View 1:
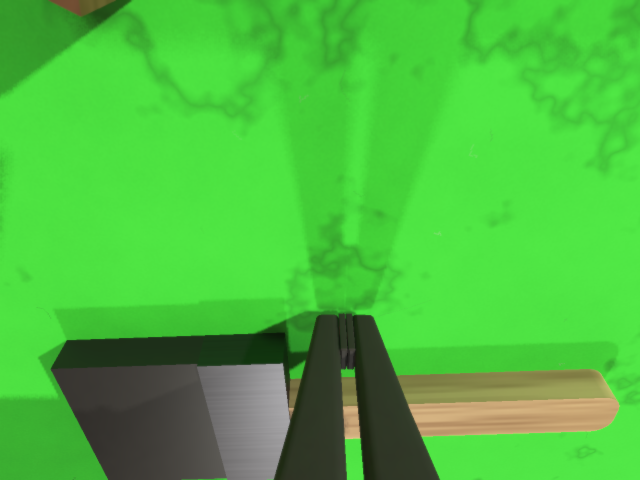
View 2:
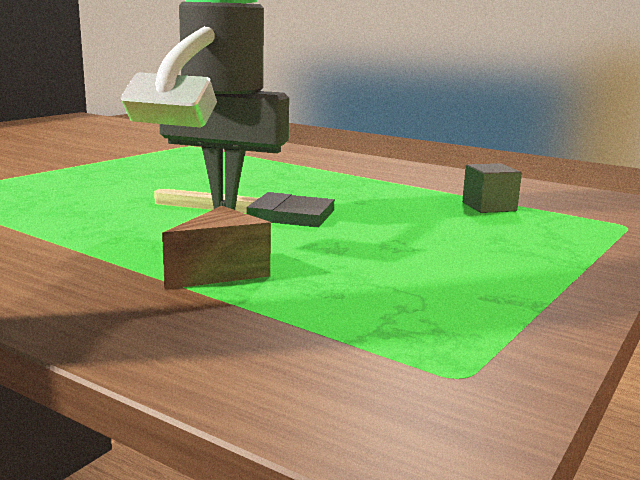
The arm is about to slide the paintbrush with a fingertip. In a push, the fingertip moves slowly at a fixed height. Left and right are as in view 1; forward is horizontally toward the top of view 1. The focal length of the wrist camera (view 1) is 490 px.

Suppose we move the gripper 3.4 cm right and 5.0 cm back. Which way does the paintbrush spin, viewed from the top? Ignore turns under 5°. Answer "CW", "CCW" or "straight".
CW

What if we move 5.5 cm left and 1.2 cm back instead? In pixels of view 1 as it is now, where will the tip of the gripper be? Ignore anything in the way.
(171, 352)

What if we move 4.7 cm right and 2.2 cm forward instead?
(513, 263)
